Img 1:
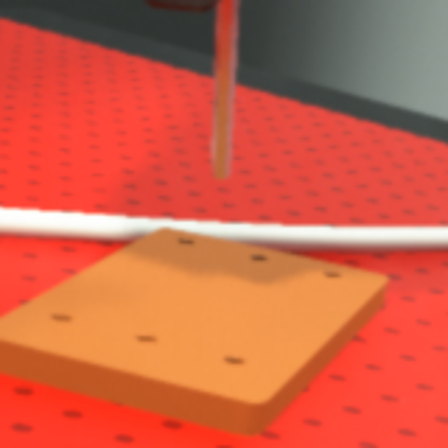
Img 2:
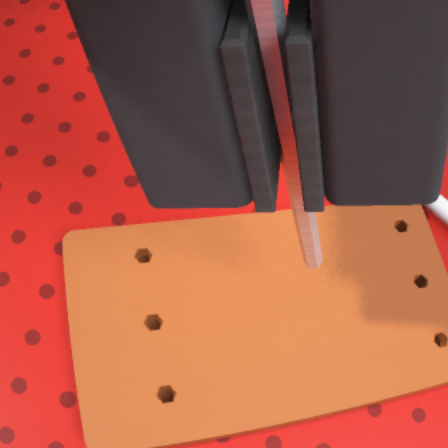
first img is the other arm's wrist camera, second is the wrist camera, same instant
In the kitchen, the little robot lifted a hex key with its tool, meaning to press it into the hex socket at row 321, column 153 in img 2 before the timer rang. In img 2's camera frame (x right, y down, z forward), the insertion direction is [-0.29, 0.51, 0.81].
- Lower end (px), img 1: [220, 175]
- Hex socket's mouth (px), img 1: [146, 338]
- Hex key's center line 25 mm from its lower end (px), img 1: [226, 28]
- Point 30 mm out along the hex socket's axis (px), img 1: [174, 141]
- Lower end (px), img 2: [313, 261]
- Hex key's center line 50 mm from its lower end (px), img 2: [278, 78]
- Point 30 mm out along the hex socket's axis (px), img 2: [156, 257]
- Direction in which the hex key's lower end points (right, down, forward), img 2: [0.05, 0.46, 0.89]
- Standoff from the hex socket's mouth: 21 mm
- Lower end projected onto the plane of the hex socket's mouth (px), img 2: [287, 302]
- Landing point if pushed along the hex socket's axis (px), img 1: [201, 296]
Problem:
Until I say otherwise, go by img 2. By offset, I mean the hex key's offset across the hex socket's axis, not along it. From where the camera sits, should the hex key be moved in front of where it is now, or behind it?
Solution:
in front
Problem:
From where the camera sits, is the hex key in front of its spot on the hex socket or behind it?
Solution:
behind
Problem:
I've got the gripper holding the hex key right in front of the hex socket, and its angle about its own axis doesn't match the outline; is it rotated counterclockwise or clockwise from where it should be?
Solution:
It's rotated 15.7° clockwise from where it should be.
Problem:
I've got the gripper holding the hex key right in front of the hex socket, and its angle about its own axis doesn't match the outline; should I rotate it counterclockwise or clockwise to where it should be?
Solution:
Rotate it 15.7° counterclockwise.
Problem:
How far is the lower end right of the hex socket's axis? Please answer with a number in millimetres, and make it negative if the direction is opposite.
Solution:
24
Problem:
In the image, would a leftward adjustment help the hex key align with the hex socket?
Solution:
Yes
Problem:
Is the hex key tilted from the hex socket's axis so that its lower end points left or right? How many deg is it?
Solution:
Right, 17.4°
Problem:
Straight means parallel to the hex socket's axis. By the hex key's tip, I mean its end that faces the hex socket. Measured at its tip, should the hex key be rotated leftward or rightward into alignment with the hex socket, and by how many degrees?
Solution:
Leftward, 17.4°
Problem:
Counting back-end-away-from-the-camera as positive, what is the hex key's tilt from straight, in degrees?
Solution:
-9.9 degrees
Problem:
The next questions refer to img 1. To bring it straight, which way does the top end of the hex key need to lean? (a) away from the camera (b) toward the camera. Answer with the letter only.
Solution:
a
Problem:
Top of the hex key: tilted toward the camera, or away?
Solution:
Toward
